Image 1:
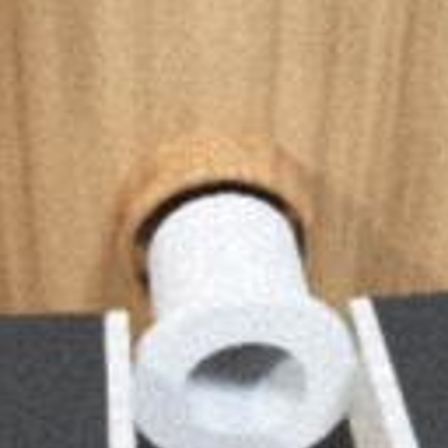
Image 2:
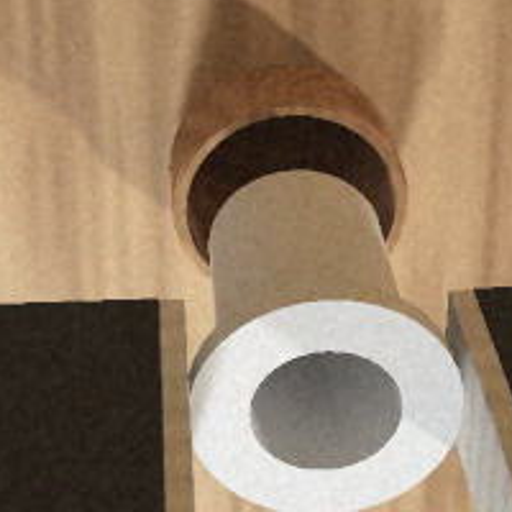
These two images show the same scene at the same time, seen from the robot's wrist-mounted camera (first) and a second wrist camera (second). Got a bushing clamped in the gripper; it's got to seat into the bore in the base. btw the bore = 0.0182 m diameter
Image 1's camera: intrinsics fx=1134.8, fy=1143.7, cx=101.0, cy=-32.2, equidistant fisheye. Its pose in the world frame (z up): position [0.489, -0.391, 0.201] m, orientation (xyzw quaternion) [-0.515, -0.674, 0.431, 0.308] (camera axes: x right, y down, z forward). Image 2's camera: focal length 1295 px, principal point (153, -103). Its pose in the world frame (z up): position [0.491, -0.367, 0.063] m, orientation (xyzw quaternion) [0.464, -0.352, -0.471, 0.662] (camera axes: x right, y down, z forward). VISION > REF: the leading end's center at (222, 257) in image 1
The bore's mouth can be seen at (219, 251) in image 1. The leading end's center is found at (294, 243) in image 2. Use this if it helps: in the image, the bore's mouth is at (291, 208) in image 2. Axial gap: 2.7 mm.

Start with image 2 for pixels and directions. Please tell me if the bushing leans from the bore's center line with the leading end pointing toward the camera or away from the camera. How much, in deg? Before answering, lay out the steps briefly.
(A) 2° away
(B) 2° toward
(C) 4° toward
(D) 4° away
If it were straight, the bushing would be seen about 34° from end-on
It's seen about 38° from end-on
Its tail end leans 38 - 34 = 4° away from the camera, so its leading end points toward the camera
=> C

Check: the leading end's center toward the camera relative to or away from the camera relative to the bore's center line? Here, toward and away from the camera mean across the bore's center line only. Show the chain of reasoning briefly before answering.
Image 2: leading end at (294, 243), bore at (291, 208)
Image 1: leading end at (222, 257), bore at (219, 251)
Let g be the gap along the axis, d the offset away from image 2's camera, and s the offset to the right in image 2
s ≈ -0.3 mm
In image 2 it looks 2.8 mm out along the axis: 0.54 g + 0.84 d = 2.8
In image 1 it looks 0.6 mm out along the axis: 0.65 g - 0.76 d + 0.03 s = 0.6
Solving: g = 2.8 mm, d = 1.6 mm
=> Away
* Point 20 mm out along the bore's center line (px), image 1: (240, 396)
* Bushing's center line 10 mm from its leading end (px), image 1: (233, 321)
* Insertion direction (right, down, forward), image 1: [-0.01, -0.44, 0.90]
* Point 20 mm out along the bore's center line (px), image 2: (322, 361)
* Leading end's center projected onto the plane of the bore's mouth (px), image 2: (291, 225)
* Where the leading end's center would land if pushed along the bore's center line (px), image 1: (219, 239)

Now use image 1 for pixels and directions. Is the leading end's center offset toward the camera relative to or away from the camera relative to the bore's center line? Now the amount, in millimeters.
1.6 mm toward

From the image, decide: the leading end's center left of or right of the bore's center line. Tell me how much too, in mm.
0.2 mm right
